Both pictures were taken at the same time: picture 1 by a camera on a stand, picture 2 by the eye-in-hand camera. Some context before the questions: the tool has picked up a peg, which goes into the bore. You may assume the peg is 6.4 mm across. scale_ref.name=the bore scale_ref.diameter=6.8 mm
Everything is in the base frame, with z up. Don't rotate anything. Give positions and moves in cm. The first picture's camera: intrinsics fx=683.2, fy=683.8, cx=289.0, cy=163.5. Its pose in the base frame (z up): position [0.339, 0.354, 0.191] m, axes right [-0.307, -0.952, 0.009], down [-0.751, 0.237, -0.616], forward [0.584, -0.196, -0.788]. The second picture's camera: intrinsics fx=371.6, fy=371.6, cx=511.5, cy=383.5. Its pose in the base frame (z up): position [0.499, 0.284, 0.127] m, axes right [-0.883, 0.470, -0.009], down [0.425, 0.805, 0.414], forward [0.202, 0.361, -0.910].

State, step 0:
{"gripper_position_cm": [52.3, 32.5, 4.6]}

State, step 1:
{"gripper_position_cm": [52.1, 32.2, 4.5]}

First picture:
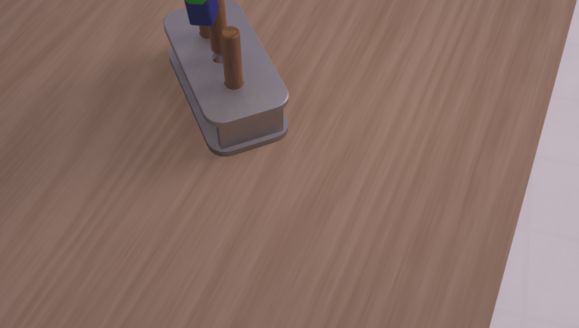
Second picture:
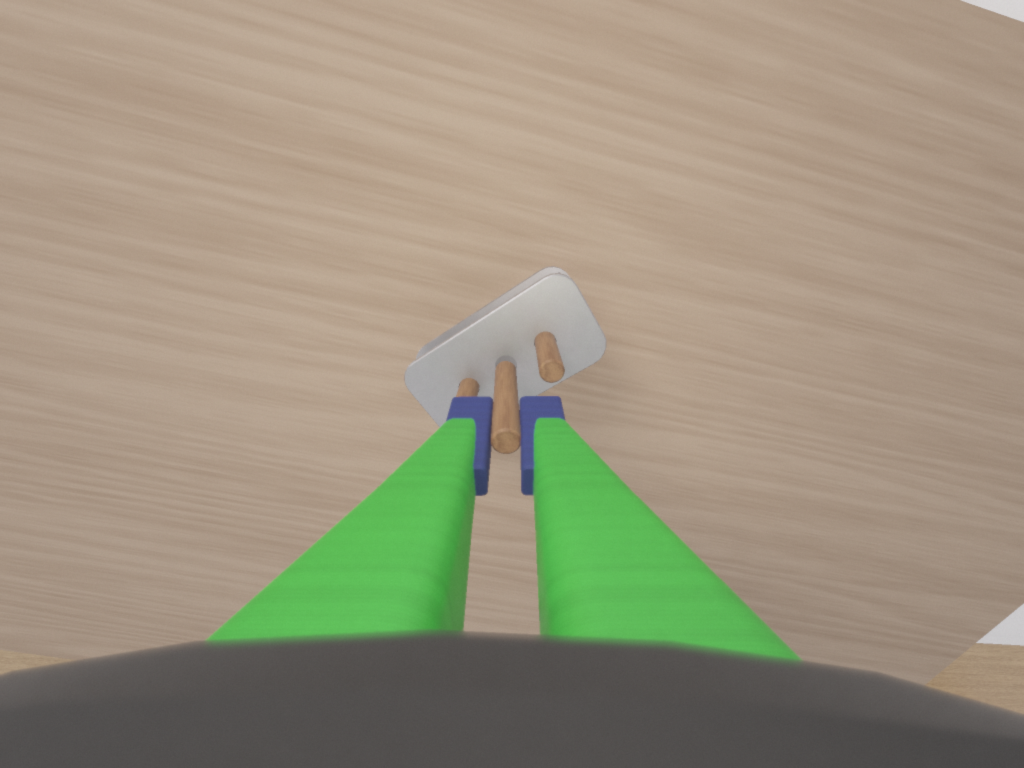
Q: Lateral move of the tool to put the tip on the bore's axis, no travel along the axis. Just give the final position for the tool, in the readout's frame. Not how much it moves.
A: [52.1, 32.2, 4.5]
